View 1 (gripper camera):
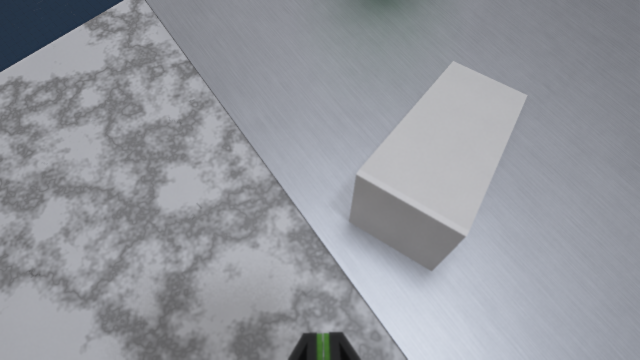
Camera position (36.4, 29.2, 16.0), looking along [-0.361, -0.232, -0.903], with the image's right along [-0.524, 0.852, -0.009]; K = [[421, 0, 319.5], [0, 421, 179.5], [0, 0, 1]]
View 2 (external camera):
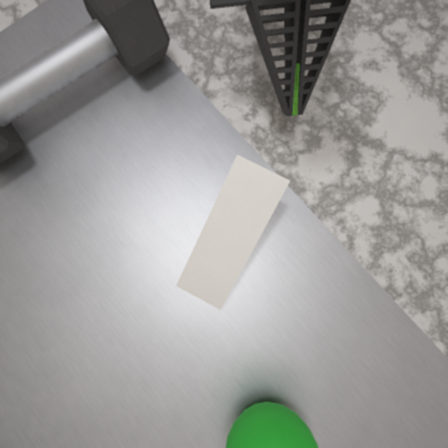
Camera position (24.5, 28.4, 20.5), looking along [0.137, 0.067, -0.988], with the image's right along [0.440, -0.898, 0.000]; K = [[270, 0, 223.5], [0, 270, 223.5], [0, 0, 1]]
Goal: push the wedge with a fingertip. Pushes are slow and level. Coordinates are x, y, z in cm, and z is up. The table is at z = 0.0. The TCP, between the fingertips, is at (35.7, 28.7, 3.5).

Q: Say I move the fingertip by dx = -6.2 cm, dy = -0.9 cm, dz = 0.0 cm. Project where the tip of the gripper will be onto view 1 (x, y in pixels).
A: (395, 163)

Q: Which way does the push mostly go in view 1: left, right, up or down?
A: up

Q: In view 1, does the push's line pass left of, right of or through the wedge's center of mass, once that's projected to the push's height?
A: Left of it

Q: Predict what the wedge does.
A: It slides, and turns clockwise by about 10° (seen from above).
